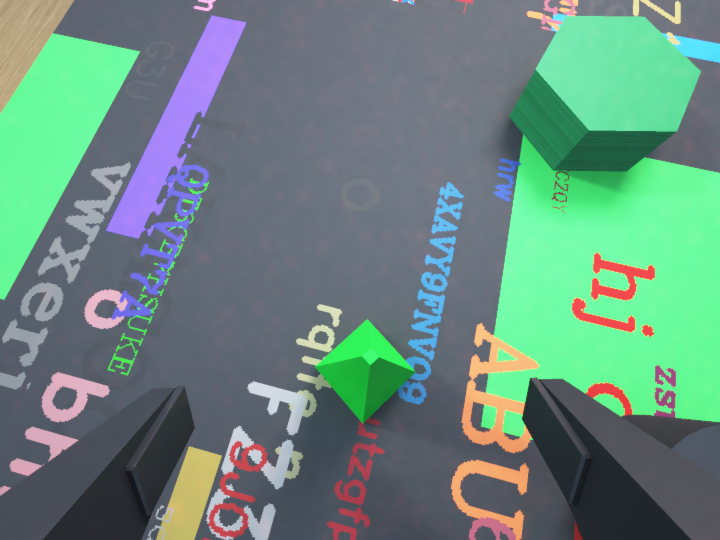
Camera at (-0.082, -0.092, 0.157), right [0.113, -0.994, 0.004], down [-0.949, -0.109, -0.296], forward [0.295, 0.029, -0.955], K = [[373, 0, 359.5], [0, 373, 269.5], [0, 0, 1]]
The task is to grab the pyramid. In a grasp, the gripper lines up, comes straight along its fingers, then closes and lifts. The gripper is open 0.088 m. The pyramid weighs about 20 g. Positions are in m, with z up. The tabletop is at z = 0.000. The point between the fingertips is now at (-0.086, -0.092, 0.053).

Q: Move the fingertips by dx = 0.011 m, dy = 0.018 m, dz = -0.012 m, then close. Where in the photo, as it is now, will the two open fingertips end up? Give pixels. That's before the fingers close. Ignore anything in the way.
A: (156, 358) and (446, 351)

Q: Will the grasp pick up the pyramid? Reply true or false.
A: true
